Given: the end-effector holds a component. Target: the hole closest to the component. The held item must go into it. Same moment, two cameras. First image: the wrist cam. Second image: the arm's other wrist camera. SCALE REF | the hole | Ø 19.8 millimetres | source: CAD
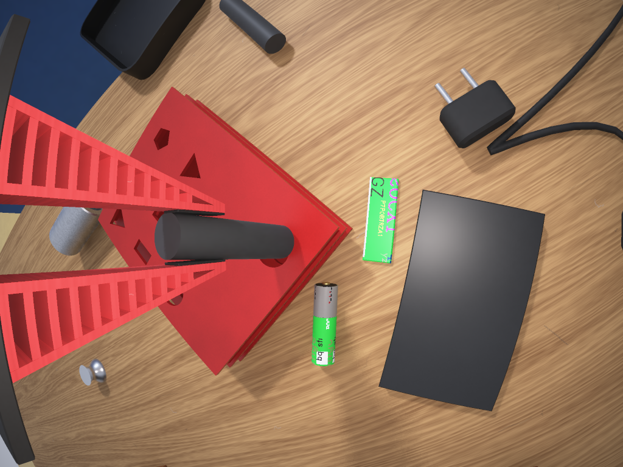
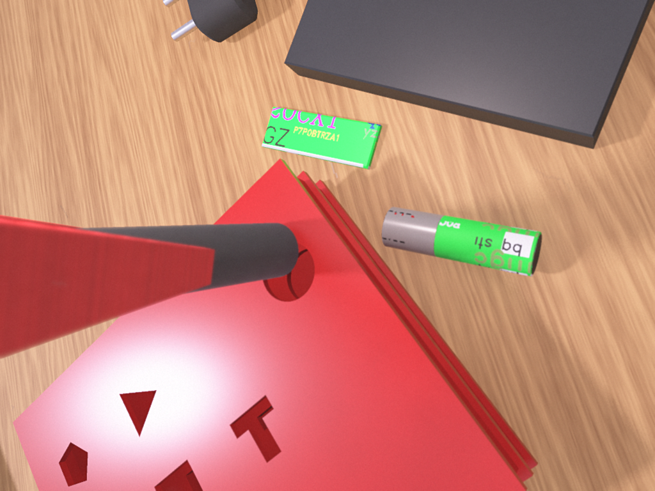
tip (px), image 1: (280, 241)
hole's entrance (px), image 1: (272, 249)
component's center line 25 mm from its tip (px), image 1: (249, 240)
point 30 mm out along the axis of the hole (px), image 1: (244, 251)
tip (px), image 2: (275, 250)
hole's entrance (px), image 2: (287, 271)
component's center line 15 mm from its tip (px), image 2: (246, 252)
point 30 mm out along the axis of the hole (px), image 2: (234, 261)
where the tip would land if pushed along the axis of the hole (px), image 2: (280, 251)
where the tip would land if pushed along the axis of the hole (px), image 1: (282, 241)

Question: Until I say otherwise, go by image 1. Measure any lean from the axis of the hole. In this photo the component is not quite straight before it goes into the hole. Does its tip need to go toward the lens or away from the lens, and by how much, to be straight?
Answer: Away from the lens, 11°

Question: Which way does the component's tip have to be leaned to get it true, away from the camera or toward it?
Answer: Away

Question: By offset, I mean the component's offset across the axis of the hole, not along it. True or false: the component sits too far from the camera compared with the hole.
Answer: False

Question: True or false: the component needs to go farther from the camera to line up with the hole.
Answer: True

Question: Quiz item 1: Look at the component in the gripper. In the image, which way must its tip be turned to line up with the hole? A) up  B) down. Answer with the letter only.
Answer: A

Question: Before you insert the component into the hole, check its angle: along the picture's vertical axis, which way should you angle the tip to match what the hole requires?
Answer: Up

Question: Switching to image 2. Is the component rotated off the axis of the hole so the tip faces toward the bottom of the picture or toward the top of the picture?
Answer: up

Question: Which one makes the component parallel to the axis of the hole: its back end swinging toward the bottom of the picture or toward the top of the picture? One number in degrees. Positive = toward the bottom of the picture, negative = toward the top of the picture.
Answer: -11
